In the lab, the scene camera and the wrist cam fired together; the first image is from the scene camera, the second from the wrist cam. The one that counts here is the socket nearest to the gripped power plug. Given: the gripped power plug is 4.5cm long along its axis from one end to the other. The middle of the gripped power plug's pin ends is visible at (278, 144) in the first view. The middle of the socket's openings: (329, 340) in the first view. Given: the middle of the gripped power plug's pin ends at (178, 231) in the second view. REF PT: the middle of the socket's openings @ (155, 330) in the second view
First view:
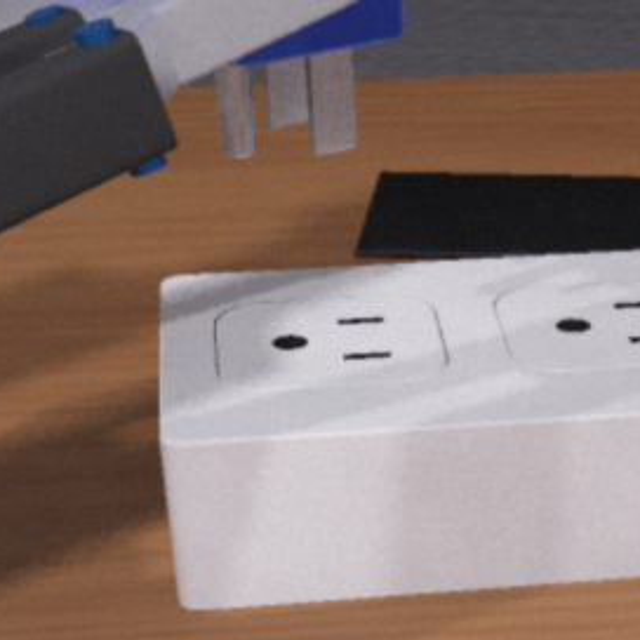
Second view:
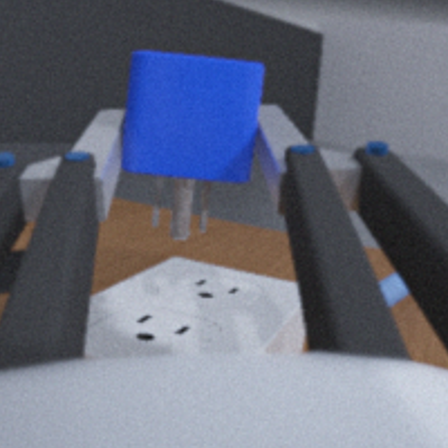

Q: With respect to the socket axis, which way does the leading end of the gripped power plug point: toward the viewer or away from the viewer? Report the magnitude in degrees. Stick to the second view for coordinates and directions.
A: 0°

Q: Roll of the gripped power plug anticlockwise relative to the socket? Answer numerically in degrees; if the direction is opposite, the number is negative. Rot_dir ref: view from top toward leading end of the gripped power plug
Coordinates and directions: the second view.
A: +26

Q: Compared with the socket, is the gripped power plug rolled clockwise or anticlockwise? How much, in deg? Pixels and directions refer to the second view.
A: 26° anticlockwise

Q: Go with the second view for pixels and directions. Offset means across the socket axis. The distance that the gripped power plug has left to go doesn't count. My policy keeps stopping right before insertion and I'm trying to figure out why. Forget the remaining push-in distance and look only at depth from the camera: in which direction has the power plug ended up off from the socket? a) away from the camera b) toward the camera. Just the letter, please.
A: b

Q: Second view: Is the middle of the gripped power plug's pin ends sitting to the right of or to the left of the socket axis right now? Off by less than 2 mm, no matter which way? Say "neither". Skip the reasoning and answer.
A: right

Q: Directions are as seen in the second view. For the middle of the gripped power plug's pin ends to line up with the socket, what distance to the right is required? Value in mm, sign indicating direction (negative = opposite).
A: -3.5

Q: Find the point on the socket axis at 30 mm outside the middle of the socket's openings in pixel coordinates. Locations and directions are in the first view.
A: (317, 141)

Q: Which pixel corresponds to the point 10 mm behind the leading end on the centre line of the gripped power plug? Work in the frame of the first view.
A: (272, 71)

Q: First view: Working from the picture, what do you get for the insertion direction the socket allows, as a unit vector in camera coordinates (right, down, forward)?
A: [0.00, 0.82, 0.57]

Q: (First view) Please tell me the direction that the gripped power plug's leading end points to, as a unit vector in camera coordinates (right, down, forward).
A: [0.00, 0.82, 0.57]

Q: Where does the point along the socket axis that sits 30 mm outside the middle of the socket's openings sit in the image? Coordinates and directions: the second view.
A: (165, 230)

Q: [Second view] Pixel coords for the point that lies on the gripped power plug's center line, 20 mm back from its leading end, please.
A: (186, 156)

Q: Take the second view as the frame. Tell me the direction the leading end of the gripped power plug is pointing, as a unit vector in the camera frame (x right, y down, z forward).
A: [-0.10, 0.99, 0.04]

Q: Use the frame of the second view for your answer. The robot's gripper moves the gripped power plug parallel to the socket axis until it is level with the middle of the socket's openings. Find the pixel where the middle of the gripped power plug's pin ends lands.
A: (166, 342)

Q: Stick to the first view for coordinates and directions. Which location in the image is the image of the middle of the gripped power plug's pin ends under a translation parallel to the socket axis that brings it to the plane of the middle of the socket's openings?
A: (293, 360)
